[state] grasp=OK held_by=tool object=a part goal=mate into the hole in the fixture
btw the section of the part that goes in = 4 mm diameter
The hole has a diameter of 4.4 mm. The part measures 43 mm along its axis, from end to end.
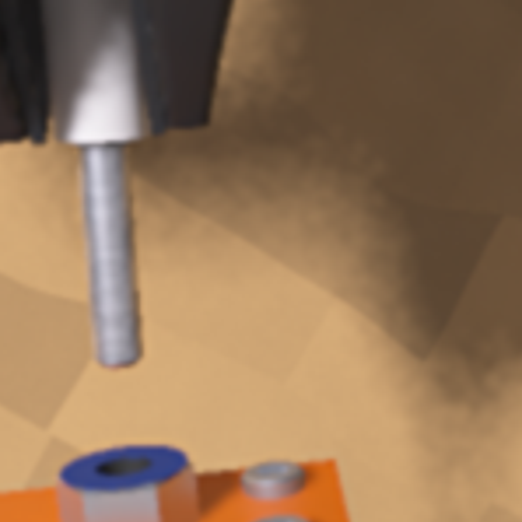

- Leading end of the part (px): [119, 364]
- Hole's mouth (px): [124, 466]
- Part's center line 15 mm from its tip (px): [104, 176]
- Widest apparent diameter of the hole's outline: 58 px
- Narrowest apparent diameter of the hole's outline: 19 px
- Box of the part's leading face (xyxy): [101, 359, 136, 368]
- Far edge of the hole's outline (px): [123, 457]
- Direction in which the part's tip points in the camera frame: [0.03, 0.97, 0.23]
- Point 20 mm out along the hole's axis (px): [92, 207]
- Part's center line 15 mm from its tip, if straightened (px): [96, 176]
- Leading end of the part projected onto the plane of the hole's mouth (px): [128, 443]
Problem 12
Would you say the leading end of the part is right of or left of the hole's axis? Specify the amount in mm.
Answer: 0.6 mm right
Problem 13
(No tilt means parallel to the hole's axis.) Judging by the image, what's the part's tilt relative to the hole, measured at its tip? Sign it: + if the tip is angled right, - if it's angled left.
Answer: -2°
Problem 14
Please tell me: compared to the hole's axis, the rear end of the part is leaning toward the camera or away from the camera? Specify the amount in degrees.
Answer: 1° toward
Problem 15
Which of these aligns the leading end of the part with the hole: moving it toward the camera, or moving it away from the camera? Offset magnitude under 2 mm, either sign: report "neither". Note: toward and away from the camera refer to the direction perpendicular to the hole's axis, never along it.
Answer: Toward
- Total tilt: 2°
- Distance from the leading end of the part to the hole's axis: 5.6 mm
